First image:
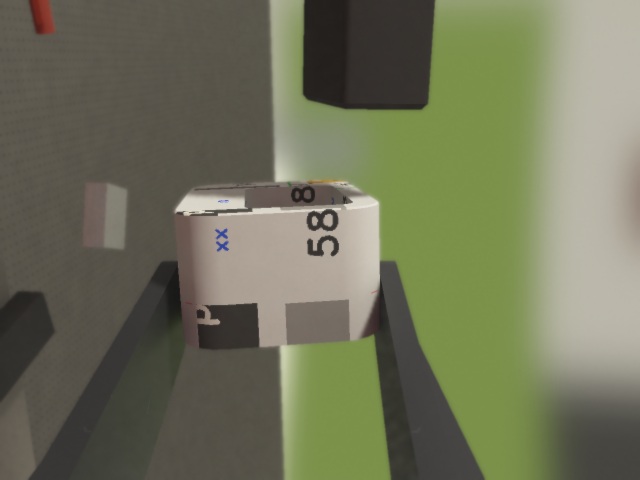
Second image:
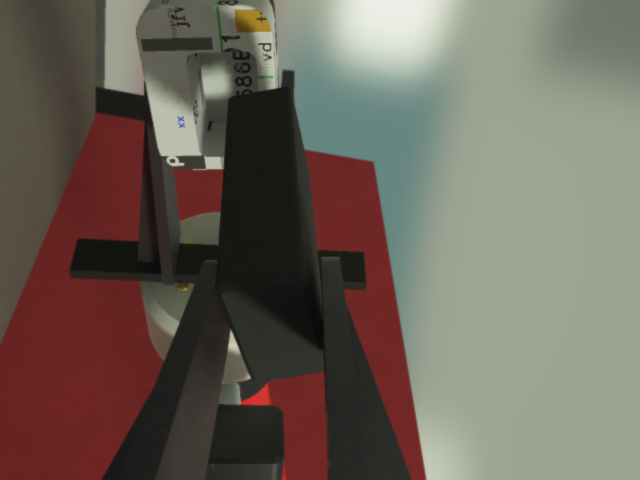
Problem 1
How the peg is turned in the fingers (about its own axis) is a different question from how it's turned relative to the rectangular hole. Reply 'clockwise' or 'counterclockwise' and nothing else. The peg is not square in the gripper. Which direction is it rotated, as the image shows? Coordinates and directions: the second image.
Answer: counterclockwise
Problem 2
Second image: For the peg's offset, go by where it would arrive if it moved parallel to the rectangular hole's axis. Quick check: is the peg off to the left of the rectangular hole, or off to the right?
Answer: It's off to the right.
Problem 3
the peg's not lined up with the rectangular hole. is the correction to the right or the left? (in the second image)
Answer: to the left
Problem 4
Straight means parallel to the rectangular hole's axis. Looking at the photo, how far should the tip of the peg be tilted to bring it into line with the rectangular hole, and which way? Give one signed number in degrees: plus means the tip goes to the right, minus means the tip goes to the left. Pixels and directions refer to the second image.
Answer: 4°
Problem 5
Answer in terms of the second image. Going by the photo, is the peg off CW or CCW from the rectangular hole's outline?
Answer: It's off 9° CCW.
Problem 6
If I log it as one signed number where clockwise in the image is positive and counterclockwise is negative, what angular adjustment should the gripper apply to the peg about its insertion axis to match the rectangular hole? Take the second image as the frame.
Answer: 9°
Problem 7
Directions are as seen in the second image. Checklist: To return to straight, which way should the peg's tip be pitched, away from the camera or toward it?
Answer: The tip should be pitched 4° away from the camera.
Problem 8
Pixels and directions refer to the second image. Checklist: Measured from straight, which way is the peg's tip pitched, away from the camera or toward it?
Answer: The tip is pitched 4° toward the camera.
